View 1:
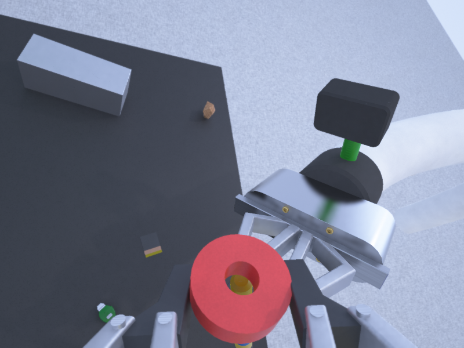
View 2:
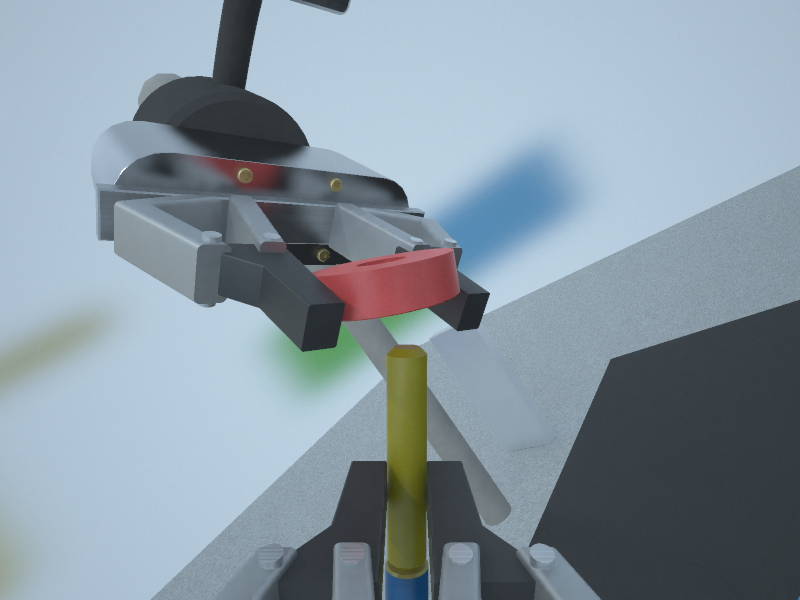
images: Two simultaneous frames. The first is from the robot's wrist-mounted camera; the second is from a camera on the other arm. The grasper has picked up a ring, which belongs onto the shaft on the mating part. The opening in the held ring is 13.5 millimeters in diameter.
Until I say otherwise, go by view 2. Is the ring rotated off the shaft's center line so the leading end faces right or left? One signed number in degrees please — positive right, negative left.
10

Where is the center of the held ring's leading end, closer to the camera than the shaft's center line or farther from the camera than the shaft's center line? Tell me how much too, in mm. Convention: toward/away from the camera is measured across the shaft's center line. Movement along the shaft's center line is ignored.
Farther, 9 mm

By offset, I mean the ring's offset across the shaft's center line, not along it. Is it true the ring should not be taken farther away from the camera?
Yes

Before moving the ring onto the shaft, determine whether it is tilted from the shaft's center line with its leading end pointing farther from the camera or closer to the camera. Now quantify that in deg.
Farther, 4 degrees

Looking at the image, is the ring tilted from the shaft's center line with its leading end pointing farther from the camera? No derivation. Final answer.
Yes
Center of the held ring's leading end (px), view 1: (237, 290)
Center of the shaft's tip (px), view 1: (241, 279)
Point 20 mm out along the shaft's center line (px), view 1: (240, 255)
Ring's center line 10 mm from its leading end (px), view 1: (241, 279)
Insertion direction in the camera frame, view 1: [0.03, 0.75, 0.66]
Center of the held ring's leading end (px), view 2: (388, 302)
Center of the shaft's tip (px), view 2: (406, 346)
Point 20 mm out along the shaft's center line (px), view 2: (406, 267)
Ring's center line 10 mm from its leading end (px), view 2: (382, 265)
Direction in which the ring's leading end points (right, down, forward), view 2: [0.17, 0.97, 0.17]
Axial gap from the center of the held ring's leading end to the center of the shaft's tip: 10 mm
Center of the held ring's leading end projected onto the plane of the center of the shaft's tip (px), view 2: (388, 340)
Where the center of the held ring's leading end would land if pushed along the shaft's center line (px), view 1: (238, 301)

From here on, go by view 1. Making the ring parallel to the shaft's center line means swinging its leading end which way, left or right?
Right

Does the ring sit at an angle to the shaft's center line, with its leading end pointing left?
Yes

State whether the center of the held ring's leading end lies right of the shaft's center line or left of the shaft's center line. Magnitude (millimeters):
Left, 2 mm

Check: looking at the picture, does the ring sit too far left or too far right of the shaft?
Too far left
